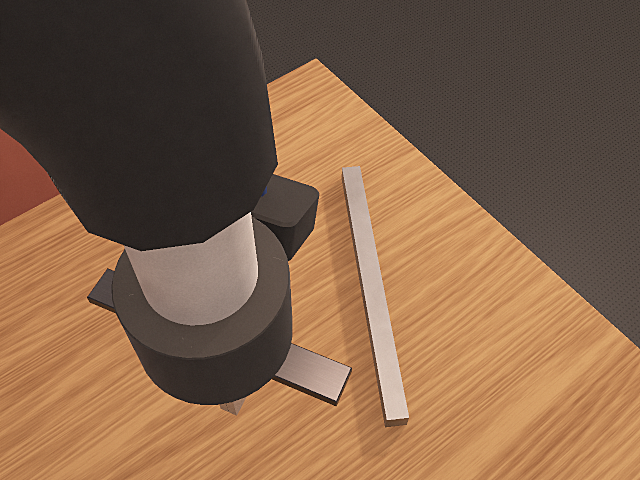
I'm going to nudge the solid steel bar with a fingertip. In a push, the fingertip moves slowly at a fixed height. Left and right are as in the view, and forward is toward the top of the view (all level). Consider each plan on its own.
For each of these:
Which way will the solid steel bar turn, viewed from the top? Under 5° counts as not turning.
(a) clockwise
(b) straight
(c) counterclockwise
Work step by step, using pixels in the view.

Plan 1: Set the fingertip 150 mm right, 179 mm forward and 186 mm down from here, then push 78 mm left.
Center of mass: (371, 283)
Path: (428, 289) to (345, 288)
Looking along the push, its line passes 5 mm left of the center of mass.
Pushing on the left turns it clockwise.
Answer: a

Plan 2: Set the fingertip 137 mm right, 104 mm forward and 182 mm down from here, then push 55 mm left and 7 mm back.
Center of mass: (371, 283)
Path: (420, 362) to (356, 369)
Looking along the push, its line passes 84 mm left of the center of mass.
Pushing on the left turns it clockwise.
Answer: a

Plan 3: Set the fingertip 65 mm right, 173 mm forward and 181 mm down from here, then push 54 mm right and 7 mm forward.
Center of mass: (371, 283)
Path: (336, 292) to (395, 286)
Looking along the push, its line passes 7 mm right of the center of mass.
Pushing on the right turns it counterclockwise.
Answer: c

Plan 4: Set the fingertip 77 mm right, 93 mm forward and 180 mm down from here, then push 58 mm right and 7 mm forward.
Center of mass: (371, 283)
Path: (352, 373) to (419, 365)
Looking along the push, its line passes 87 mm right of the center of mass.
Pushing on the right turns it counterclockwise.
Answer: c

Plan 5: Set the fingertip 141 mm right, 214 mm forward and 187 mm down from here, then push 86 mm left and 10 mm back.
Center of mass: (371, 283)
Path: (415, 257) to (325, 266)
Looking along the push, its line passes 25 mm right of the center of mass.
Pushing on the right turns it counterclockwise.
Answer: c

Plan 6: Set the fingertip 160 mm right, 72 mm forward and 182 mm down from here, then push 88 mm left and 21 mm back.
Center of mass: (371, 283)
Path: (451, 398) to (347, 422)
Looking along the push, its line passes 123 mm left of the center of mass.
Pushing on the left turns it clockwise.
Answer: a

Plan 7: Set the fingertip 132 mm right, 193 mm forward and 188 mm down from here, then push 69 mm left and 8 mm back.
Center of mass: (371, 283)
Path: (407, 276) to (333, 284)
Looking along the push, its line passes 5 mm right of the center of mass.
Pushing on the right turns it counterclockwise.
Answer: c

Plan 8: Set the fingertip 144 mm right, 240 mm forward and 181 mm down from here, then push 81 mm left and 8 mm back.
Center of mass: (371, 283)
Path: (416, 231) to (333, 238)
Looking along the push, its line passes 52 mm right of the center of mass.
Pushing on the right turns it counterclockwise.
Answer: c
